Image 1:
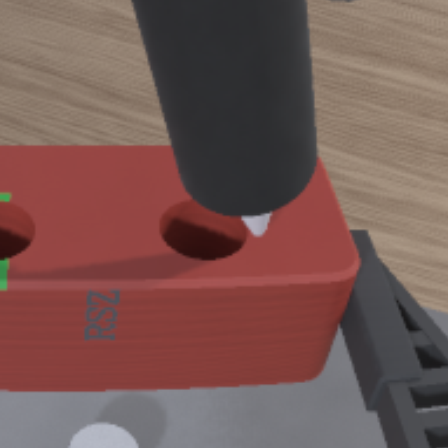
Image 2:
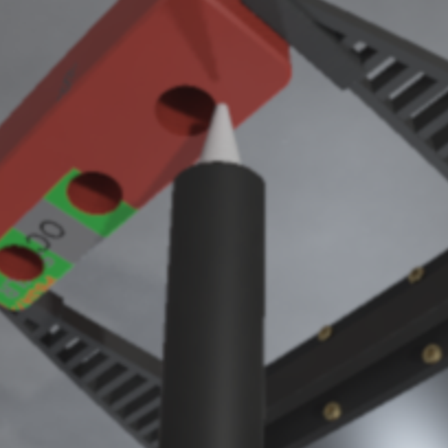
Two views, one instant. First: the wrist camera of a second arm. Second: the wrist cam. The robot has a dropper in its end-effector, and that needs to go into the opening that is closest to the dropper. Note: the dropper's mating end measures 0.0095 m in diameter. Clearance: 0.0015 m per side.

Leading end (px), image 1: (258, 229)
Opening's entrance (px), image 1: (203, 228)
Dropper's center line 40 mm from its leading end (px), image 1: (225, 28)
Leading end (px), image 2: (221, 107)
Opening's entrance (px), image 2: (186, 111)
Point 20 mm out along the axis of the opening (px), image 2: (181, 175)
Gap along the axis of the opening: 0.003 m
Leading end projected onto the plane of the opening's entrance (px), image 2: (222, 99)
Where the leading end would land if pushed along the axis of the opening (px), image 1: (255, 243)
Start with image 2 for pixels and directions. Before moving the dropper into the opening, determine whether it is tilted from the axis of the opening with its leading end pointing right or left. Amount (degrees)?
Left, 0.1 degrees
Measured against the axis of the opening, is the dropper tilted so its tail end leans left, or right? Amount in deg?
Right, 0.1 degrees
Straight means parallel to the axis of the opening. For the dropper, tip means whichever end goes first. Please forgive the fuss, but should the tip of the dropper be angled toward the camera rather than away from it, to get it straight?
No
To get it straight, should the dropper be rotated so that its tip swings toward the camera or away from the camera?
Away from the camera
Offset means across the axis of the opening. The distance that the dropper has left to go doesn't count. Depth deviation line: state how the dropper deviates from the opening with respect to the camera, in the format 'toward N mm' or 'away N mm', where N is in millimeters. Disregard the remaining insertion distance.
toward 3 mm
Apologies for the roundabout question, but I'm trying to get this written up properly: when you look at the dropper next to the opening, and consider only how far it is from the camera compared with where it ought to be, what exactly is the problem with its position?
It's too close to the camera
